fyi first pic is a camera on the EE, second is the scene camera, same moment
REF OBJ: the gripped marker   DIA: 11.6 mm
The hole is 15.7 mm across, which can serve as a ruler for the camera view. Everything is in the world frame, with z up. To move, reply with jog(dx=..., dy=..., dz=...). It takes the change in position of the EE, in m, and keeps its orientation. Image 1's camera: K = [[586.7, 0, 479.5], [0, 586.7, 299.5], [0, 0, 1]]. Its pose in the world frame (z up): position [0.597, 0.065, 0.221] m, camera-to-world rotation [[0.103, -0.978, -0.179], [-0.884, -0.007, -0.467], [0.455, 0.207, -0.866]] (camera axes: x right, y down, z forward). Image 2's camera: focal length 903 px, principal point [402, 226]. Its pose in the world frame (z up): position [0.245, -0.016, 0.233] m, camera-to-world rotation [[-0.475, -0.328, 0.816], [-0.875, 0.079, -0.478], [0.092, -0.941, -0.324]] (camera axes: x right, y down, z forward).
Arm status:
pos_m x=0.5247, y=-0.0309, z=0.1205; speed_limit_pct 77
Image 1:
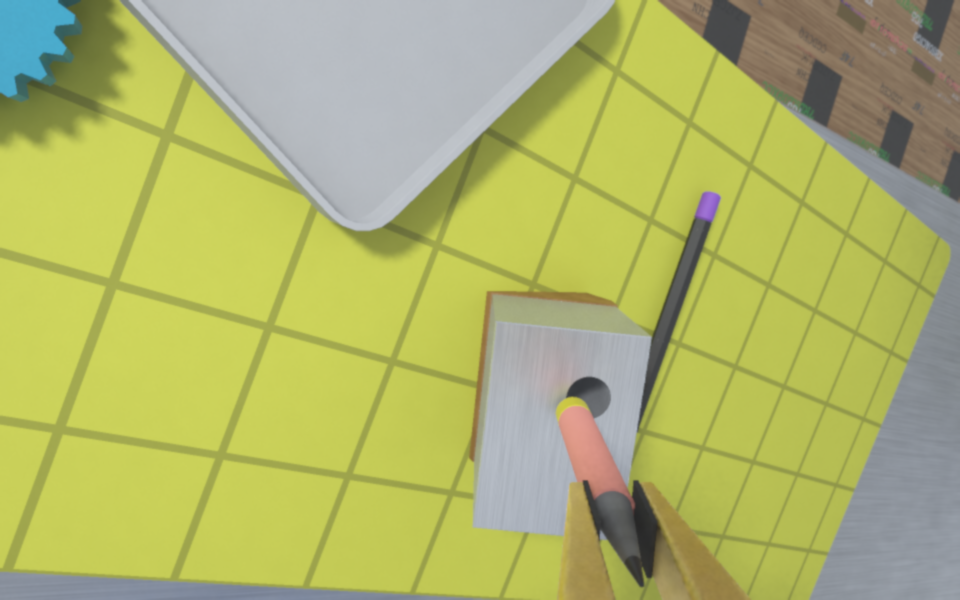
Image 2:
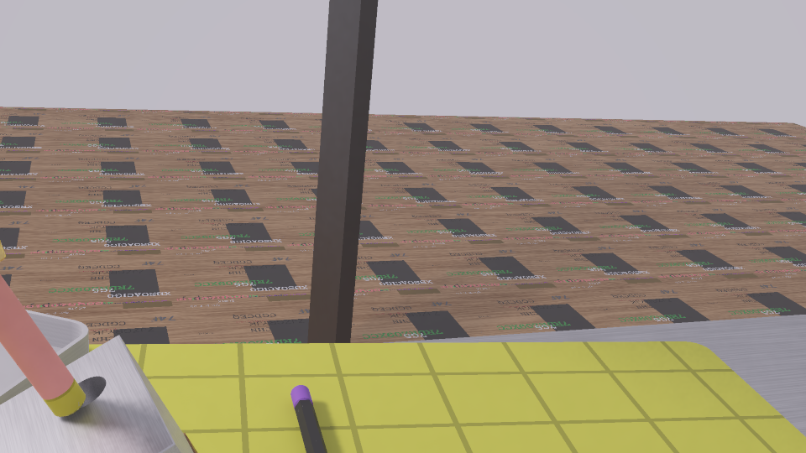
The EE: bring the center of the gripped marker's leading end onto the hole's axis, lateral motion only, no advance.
jog(dx=0.0052, dy=-0.0048, dz=0.0025)
